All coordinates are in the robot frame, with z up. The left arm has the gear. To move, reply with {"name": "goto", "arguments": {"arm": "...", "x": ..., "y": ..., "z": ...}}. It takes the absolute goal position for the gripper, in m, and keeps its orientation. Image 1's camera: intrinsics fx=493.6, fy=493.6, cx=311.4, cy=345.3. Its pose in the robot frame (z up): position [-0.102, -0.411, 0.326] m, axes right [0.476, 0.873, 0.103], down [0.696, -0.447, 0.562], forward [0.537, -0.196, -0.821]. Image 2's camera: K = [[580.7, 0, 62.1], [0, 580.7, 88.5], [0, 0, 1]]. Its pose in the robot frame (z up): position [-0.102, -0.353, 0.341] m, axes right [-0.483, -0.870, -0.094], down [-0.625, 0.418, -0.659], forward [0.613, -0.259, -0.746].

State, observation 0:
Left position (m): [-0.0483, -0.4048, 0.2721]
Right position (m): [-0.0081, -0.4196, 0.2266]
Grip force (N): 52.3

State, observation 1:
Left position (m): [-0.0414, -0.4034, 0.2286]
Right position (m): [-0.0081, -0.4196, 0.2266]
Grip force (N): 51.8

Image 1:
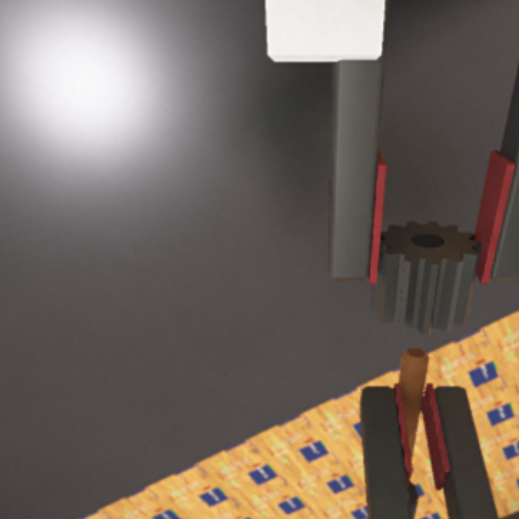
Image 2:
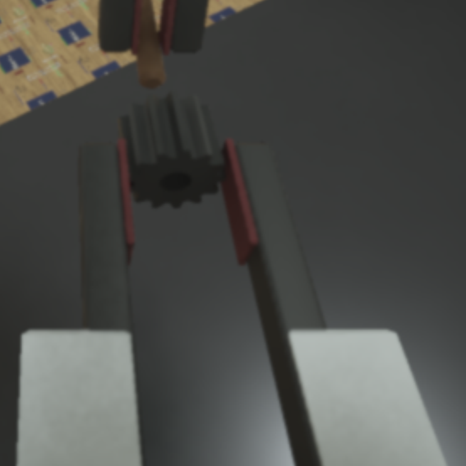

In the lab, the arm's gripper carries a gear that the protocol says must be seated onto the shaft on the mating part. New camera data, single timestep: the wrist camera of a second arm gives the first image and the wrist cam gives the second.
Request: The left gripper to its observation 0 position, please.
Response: {"name": "goto", "arguments": {"arm": "left", "x": -0.0483, "y": -0.4048, "z": 0.2721}}
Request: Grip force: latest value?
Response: 51.8 N
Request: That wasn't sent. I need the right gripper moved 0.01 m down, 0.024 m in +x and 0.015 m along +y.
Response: {"name": "goto", "arguments": {"arm": "right", "x": 0.0159, "y": -0.4046, "z": 0.2166}}
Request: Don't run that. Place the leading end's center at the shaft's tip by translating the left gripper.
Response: {"name": "goto", "arguments": {"arm": "left", "x": -0.0286, "y": -0.4091, "z": 0.2276}}
